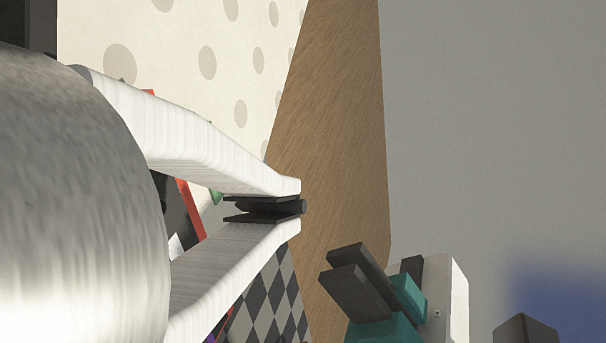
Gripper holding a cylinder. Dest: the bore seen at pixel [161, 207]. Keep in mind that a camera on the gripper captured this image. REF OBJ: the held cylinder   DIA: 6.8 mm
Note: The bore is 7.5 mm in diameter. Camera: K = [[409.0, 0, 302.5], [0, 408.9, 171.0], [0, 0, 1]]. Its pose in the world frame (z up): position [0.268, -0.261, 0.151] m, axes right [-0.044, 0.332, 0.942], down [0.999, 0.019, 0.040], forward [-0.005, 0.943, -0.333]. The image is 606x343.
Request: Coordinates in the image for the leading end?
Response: [235, 204]

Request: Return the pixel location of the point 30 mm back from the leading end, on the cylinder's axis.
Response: [295, 206]

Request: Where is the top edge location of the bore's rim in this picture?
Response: [162, 199]

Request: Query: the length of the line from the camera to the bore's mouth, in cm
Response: 20.3 cm

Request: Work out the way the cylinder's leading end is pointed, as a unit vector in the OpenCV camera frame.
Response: [-0.95, 0.00, 0.31]

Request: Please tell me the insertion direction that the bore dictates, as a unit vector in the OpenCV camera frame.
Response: [-0.94, -0.04, 0.33]

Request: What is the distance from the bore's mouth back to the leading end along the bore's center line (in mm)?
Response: 32 mm

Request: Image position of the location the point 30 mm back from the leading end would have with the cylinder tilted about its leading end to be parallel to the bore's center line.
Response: [295, 208]

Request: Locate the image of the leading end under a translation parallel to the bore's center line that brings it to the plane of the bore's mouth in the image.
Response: [178, 200]

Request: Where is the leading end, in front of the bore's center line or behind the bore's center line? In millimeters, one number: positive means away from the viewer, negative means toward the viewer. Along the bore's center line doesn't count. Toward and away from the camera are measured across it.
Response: 13

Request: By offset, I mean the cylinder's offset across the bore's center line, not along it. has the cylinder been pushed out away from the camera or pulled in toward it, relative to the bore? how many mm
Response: pushed out away from the camera, 13 mm

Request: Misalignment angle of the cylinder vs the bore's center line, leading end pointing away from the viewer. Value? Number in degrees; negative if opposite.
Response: -1

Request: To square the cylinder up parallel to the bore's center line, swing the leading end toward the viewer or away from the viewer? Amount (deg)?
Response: Away, 1°

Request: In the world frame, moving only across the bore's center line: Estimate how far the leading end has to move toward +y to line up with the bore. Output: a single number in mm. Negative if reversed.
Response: -13

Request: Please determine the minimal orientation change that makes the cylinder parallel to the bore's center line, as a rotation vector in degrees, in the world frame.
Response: [2, 2, 0]

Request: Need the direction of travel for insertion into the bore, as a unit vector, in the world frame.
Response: [0.00, 0.00, -1.00]

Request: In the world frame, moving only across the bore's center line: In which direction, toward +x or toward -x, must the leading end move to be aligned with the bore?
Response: +x

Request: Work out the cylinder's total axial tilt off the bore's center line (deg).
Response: 3°
